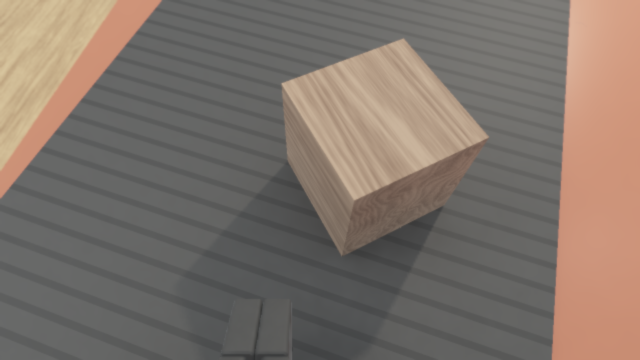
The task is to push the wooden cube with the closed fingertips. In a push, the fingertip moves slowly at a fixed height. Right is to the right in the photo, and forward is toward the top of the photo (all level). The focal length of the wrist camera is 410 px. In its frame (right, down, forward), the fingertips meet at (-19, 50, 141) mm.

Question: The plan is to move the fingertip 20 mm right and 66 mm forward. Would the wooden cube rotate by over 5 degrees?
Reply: Yes
